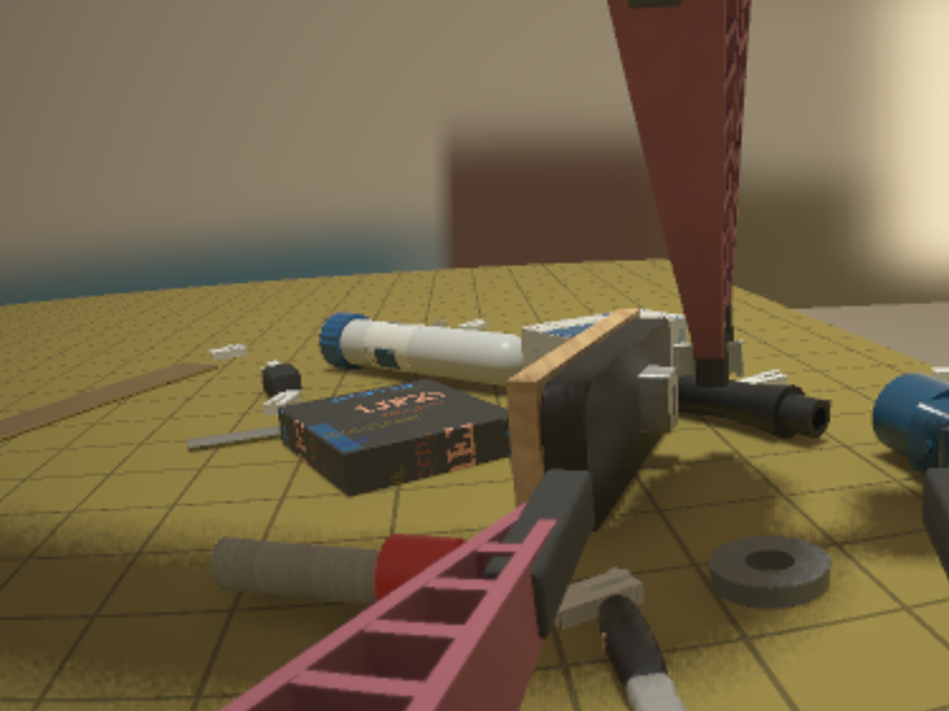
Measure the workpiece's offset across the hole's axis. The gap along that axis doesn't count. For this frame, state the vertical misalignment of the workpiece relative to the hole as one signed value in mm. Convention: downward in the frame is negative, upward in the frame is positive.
+12.6 mm
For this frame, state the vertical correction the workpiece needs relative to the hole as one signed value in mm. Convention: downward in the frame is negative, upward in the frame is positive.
-12.6 mm
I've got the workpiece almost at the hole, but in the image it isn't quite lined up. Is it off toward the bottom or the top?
top
